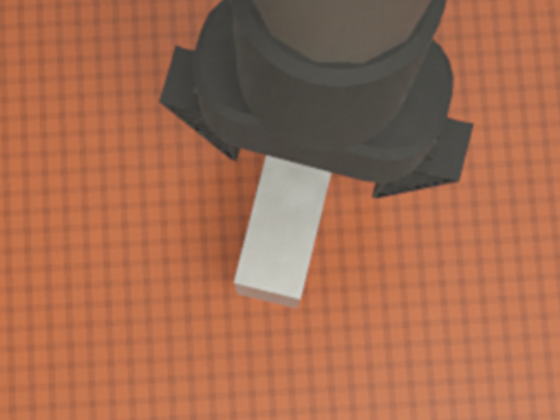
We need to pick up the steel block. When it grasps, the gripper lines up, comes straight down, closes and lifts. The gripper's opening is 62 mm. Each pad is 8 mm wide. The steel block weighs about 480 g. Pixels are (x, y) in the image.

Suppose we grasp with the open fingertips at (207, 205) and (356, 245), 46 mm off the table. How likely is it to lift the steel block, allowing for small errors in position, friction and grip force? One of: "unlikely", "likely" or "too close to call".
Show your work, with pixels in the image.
Way in: clear.
Between the pads: nothing. They close 8 mm short of it.
Answer: unlikely
